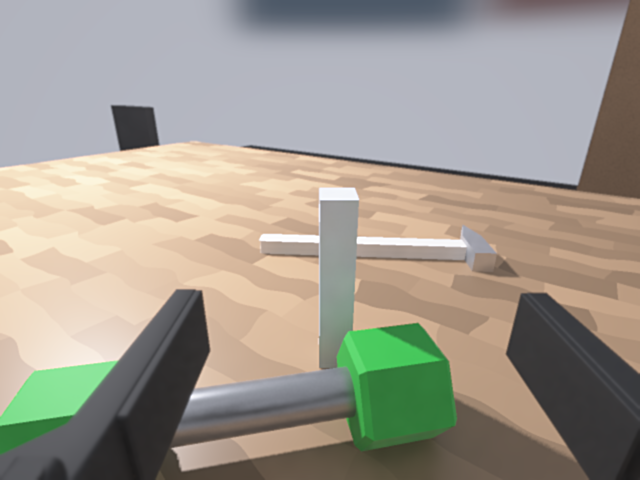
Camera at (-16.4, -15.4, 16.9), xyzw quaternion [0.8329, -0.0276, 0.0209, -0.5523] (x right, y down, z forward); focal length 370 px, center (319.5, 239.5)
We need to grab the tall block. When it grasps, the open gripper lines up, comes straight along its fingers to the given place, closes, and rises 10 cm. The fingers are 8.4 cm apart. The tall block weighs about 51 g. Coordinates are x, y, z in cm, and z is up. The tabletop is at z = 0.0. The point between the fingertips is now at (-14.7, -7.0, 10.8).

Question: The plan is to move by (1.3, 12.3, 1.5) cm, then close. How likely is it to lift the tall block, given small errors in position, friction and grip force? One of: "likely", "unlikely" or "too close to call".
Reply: too close to call

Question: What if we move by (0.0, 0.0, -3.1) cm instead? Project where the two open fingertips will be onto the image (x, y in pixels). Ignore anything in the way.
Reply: (218, 404) and (491, 407)

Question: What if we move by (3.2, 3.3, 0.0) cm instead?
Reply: (315, 264) and (547, 266)

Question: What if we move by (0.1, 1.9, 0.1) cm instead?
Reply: (222, 285) and (483, 287)

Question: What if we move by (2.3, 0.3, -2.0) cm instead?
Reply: (290, 366) and (564, 370)
